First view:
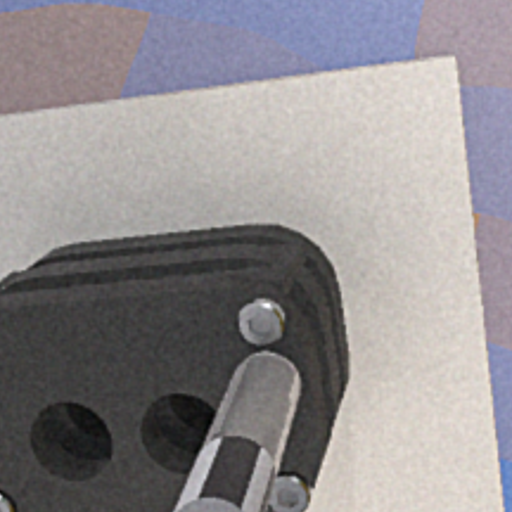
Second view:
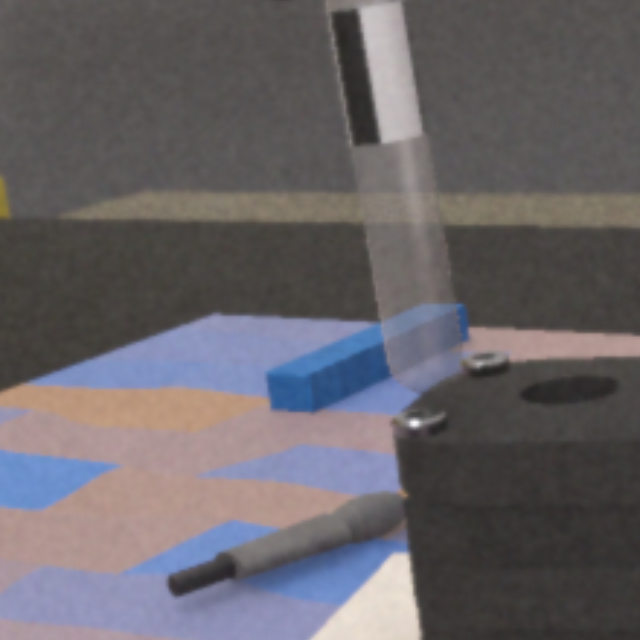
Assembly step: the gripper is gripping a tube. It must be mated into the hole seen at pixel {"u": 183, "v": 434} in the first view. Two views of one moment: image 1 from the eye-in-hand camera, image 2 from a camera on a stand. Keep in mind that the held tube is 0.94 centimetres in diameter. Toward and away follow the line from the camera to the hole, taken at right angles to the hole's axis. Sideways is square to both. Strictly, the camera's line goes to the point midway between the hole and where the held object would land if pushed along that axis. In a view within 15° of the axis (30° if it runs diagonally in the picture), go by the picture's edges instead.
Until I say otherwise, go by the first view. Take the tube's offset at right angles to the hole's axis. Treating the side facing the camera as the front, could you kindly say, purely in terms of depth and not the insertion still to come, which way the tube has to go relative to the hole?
Toward the back

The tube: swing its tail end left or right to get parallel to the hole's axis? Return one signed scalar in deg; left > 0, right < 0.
2

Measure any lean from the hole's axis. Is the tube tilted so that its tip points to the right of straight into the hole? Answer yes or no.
no

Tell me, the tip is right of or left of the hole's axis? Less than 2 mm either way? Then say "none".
right

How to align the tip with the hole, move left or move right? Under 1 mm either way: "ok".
left
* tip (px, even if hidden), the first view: [270, 374]
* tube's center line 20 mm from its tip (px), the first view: [249, 432]
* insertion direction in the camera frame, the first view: [0.20, -0.32, 0.93]
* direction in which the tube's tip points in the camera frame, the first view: [0.15, -0.33, 0.93]
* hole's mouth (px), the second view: [570, 389]
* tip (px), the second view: [431, 391]
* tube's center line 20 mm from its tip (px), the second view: [405, 233]
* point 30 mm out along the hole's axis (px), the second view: [545, 154]
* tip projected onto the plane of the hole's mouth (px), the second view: [434, 413]
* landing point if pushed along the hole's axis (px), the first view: [274, 367]

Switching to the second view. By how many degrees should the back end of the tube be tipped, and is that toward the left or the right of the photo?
2°, toward the right.

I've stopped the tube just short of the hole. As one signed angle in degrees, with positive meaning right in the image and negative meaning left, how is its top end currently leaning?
-2°
